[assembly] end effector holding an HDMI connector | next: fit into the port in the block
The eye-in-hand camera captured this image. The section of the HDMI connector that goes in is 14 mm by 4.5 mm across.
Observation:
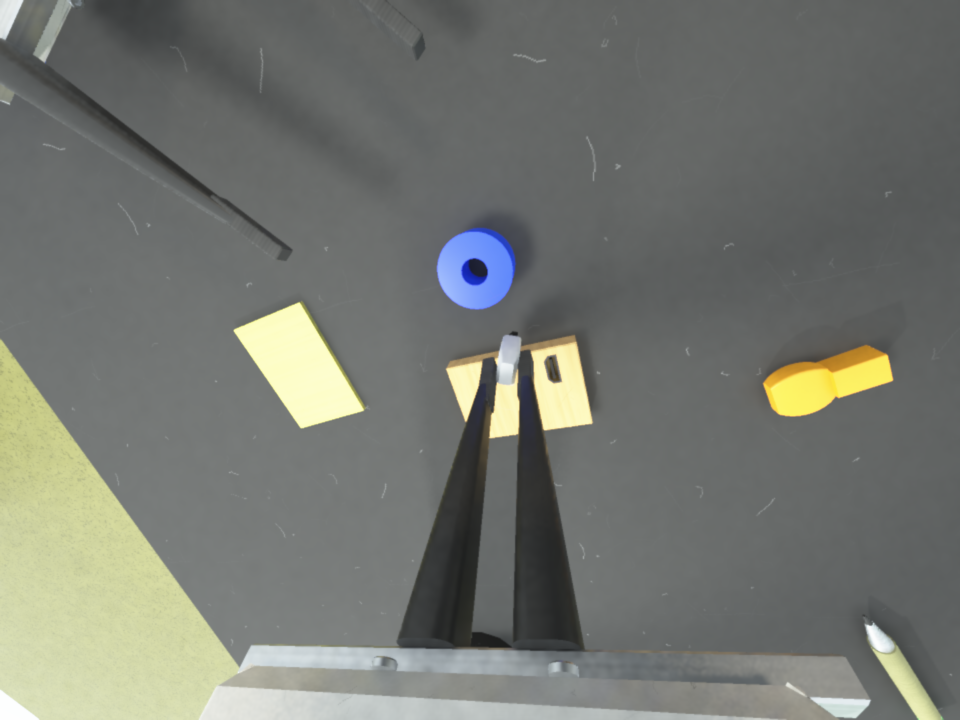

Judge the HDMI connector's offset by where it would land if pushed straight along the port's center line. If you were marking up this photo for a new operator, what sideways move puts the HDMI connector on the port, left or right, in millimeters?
Right, 21.0 mm

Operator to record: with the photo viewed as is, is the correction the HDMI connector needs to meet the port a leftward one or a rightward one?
Rightward

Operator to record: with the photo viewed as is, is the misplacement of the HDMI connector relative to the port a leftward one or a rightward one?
Leftward

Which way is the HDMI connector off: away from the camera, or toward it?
toward

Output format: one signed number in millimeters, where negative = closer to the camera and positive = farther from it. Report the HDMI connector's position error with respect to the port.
-14.9

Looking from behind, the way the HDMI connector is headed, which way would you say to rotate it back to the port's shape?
Counterclockwise.

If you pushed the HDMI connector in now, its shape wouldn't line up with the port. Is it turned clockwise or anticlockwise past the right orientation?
It's turned clockwise past it.

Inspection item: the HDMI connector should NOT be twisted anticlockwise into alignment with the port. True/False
False
